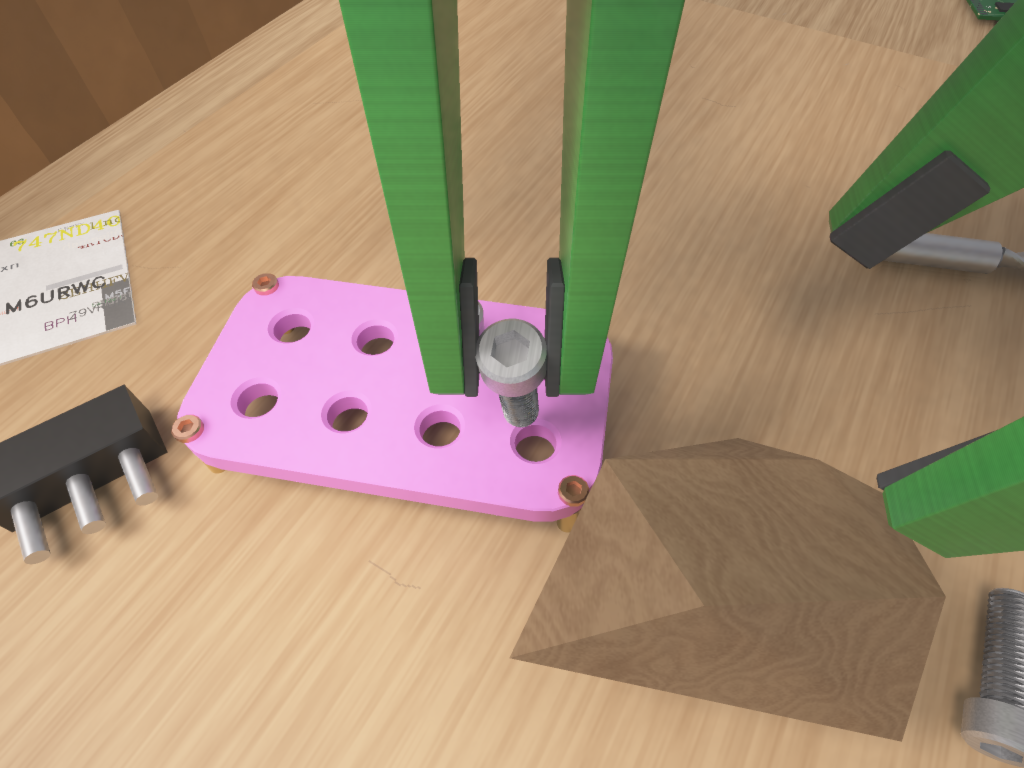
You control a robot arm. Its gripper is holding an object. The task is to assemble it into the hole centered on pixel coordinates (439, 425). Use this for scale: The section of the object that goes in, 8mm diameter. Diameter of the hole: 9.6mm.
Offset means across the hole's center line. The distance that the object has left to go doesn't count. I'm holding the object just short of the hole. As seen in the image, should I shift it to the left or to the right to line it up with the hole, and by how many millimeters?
To the left, 18.6 mm
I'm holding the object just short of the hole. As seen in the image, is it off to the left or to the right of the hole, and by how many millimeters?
To the right, 18.6 mm
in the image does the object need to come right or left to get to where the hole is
left
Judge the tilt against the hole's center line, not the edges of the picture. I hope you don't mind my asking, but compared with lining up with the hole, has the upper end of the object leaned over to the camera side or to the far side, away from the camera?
Camera side
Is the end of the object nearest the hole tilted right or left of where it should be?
right
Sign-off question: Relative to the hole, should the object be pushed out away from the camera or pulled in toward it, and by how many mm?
Out away from the camera, 2.6 mm
